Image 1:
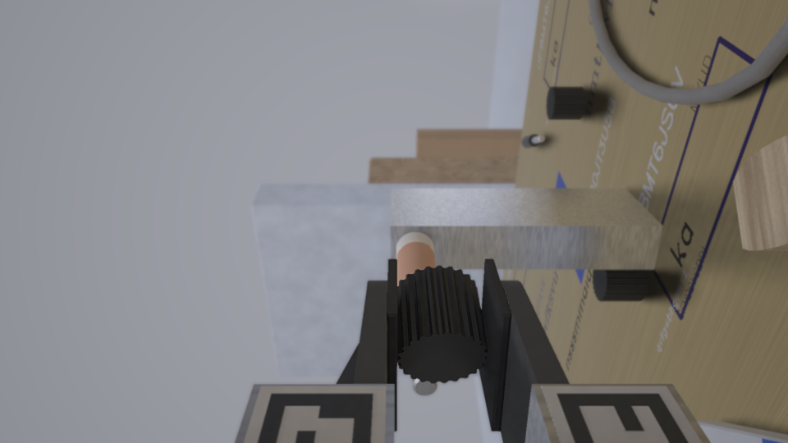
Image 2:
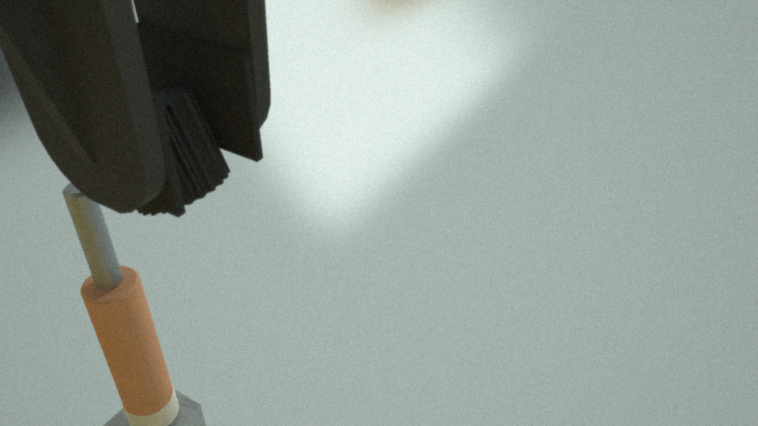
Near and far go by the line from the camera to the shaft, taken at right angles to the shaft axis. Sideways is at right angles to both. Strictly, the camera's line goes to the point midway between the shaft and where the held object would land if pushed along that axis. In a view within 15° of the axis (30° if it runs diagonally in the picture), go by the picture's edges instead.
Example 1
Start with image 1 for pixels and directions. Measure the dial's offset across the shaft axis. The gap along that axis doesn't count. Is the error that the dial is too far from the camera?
No

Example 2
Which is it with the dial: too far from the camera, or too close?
Too close to the camera, 32.2 mm.

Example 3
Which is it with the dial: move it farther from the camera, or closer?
Move it farther from the camera, 32.2 mm.

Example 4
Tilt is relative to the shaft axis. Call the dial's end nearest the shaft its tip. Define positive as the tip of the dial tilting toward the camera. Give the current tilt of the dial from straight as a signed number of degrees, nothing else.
20

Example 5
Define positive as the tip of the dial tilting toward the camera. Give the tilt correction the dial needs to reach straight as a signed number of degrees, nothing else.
-20

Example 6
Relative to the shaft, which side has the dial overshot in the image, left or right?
Right
